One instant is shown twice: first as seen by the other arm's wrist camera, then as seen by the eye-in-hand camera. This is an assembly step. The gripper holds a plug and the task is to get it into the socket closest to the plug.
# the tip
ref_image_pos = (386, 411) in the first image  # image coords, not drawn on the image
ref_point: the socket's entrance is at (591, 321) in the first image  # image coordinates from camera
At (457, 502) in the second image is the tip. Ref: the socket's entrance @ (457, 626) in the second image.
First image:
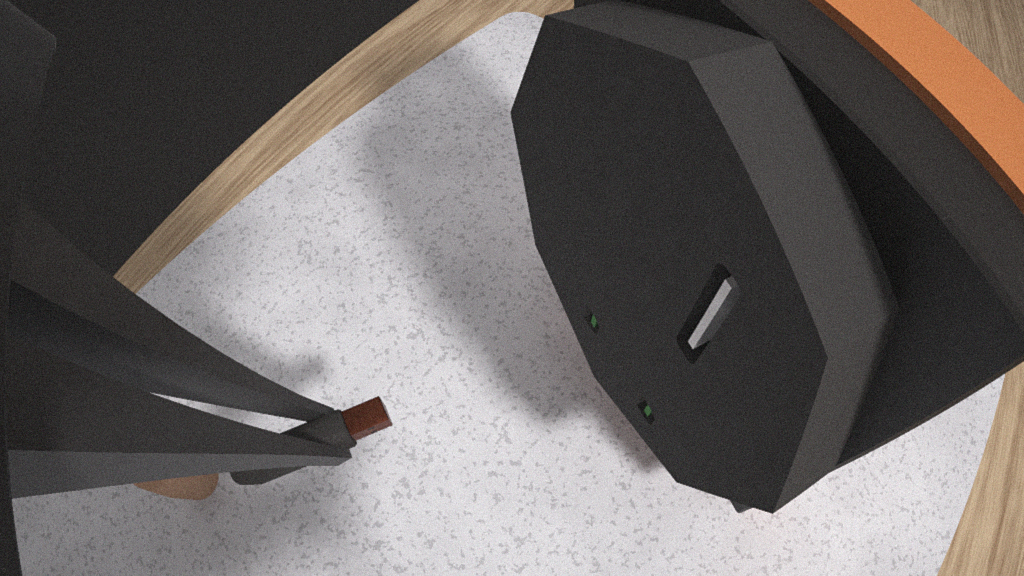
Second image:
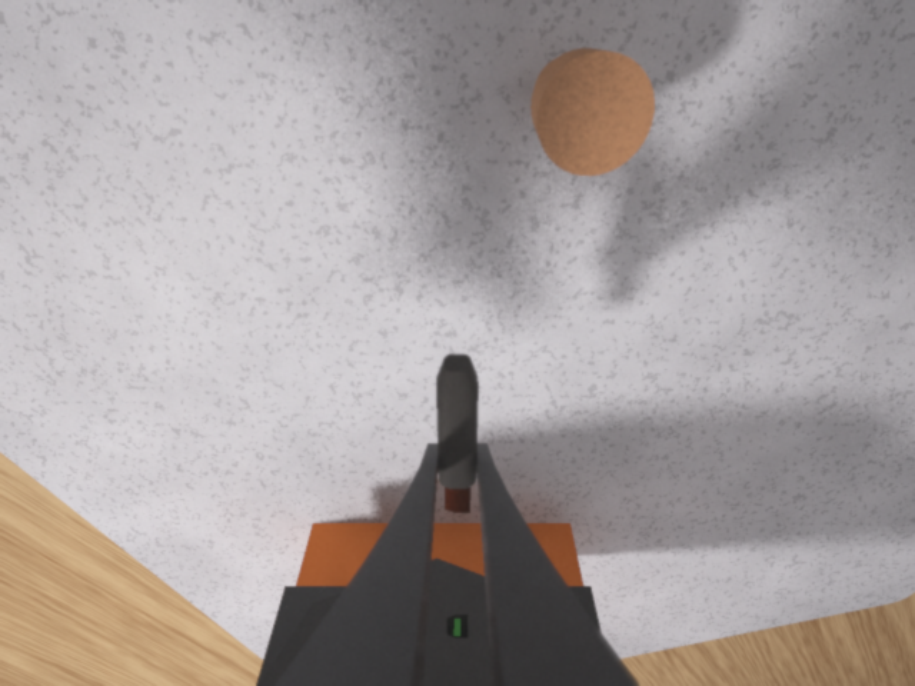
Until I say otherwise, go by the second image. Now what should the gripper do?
It's lined up and straight, so push it straight in.
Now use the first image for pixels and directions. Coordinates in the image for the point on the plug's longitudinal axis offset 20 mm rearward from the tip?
(323, 437)
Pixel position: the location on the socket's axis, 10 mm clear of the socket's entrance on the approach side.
(562, 334)
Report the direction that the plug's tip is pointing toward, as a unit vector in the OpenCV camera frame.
[0.90, -0.38, 0.21]
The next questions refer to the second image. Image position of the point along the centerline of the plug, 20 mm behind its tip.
(457, 452)
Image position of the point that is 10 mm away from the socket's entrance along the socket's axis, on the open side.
(457, 610)
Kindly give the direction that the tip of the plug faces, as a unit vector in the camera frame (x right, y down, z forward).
[0.00, 0.84, 0.55]
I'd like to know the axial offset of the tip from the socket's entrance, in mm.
66.2 mm
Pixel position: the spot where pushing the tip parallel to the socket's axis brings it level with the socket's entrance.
(457, 625)
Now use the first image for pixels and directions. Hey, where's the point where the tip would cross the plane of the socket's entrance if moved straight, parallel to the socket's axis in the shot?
(591, 321)
